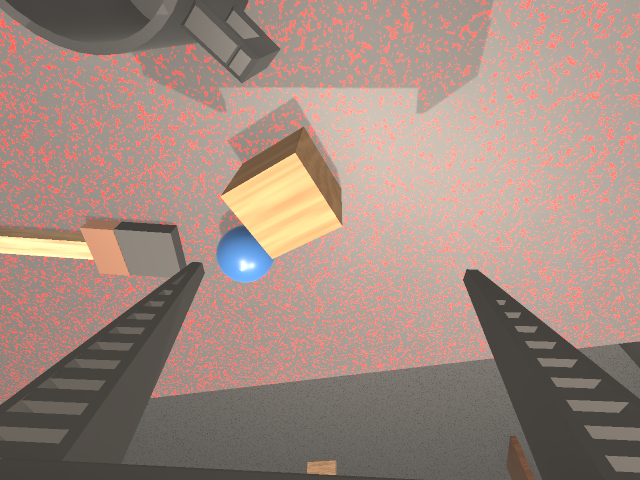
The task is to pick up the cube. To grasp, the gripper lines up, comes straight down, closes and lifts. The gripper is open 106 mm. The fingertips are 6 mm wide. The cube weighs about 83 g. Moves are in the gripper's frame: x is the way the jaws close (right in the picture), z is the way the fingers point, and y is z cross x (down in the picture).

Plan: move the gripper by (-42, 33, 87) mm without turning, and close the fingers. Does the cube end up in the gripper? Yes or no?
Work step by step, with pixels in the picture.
Open fingertips: (197, 224) and (348, 227)
Their height above the table: 28 mm
Way in: clear.
The fingers overlap it by 24 mm from their tips.
They meet a corner or a slope.
That's too steep for friction to hold.
Answer: No
